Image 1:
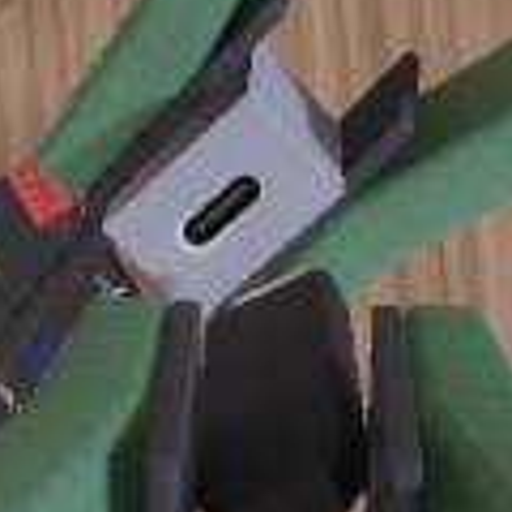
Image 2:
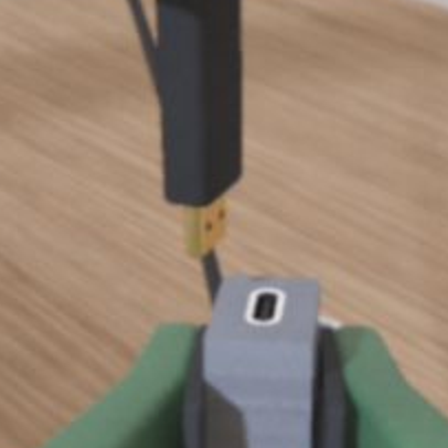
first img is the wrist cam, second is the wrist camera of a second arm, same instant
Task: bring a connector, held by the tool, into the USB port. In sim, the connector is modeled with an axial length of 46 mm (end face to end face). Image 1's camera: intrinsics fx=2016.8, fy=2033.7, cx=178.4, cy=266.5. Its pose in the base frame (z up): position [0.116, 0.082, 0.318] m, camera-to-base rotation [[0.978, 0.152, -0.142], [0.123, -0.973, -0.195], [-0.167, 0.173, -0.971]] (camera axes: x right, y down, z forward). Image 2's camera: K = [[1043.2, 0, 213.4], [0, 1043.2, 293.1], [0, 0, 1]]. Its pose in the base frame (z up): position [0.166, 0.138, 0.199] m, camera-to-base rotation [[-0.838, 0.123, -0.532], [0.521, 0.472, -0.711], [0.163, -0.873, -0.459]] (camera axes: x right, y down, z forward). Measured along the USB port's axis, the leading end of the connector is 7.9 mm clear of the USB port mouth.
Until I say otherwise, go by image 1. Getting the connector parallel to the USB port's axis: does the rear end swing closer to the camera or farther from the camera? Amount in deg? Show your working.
If it were straight, the connector would be seen about 20° from end-on
It's seen about 18° from end-on
Its rear end leans 20 - 18 = 2° closer to the camera, so its leading end points farther from the camera
Answer: farther, 2°
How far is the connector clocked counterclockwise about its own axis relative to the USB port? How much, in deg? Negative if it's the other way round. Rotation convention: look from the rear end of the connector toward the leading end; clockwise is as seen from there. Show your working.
Across its leading end, its midline runs from (234, 314) to (318, 273)
Matched to the USB port, that would run from (241, 324) to (311, 262)
So it's rolled about 16° clockwise
Answer: -16
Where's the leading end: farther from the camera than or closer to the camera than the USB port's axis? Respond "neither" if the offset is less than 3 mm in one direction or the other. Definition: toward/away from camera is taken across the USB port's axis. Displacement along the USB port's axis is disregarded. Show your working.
Image 1: leading end at (276, 293), USB port at (221, 210)
Image 2: leading end at (206, 244), USB port at (265, 306)
Let g be the gap along the axis, d the offset away from image 1's camera, and s the offset to the right in image 1
s ≈ 5.4 mm
In image 1 it looks 6.4 mm out along the axis: 0.3 g + 0.95 d - 0.05 s = 6.4
In image 2 it looks 7.3 mm out along the axis: 0.9 g + 0.34 d - 0.26 s = 7.3
Solving: g = 8.0 mm, d = 4.5 mm
Answer: farther
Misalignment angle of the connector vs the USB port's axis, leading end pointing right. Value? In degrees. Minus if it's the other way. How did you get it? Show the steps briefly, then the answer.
Leading end at (276, 293)
30 mm back along its center line: (280, 425)
If it were straight, that would be at (270, 433)
The difference has a component of 9.4 px right
At about 13.81 px/mm, that's 9.4 / 13.81 = 0.7 mm
Its rear end leans asin(0.7 / 30) = 1° that way, so its leading end points left
Answer: -1
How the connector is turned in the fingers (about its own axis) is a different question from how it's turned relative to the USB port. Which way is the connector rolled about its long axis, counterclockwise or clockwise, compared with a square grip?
counterclockwise
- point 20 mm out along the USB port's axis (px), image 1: (211, 285)
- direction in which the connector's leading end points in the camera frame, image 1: [0.04, -0.30, 0.95]
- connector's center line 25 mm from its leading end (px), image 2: (200, 32)
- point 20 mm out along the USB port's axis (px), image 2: (266, 146)
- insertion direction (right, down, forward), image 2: [0.02, 0.91, 0.42]
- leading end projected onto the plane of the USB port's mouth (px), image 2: (207, 304)
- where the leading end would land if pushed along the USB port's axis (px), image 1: (277, 264)
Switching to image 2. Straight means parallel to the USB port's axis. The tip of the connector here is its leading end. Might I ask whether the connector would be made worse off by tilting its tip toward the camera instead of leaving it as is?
No
